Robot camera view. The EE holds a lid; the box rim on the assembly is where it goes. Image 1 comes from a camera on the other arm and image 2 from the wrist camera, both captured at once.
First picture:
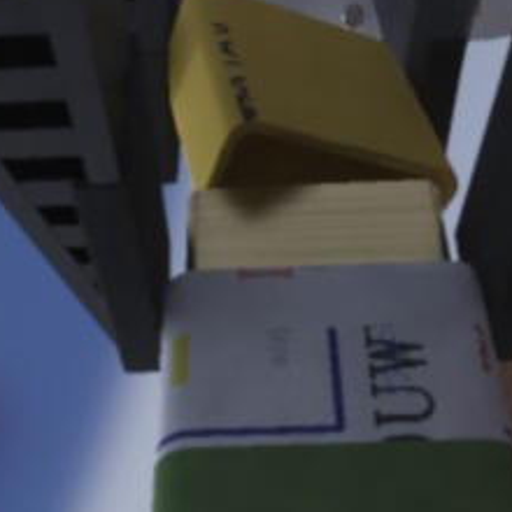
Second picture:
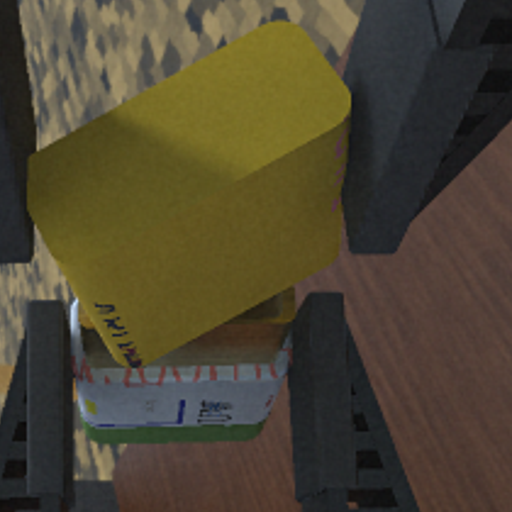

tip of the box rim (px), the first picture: [310, 223]
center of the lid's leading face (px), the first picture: [332, 199]
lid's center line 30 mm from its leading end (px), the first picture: [283, 72]
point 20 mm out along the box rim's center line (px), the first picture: [302, 131]
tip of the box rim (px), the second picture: [185, 287]
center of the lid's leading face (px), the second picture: [210, 273]
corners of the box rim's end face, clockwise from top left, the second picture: [77, 254], [290, 248], [297, 322], [77, 328]
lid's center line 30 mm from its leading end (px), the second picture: [180, 152]
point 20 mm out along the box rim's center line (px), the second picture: [193, 216]
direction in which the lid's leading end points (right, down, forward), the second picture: [0.21, 0.29, 0.93]
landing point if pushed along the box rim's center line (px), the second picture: [207, 287]
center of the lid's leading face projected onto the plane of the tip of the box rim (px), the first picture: [334, 222]
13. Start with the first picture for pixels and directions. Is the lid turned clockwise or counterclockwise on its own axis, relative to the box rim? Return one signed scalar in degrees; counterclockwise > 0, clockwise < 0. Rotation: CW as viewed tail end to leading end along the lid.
+25
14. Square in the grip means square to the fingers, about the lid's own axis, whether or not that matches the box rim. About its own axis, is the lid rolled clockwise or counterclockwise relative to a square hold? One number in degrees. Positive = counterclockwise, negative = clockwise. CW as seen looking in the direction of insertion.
+25
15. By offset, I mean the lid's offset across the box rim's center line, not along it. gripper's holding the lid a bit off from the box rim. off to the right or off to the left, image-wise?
to the right
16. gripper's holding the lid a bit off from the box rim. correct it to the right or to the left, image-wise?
to the left
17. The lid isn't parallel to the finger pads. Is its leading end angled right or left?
right
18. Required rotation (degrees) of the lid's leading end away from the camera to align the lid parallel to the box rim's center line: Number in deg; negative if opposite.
-2
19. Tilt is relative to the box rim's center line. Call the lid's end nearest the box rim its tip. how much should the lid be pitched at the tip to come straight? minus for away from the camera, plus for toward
+2°
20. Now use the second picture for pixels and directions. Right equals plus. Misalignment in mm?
3.3 mm
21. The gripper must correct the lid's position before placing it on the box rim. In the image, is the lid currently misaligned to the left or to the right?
To the right
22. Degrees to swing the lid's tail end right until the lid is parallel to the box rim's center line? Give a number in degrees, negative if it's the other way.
+10
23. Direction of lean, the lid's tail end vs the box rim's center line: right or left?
left
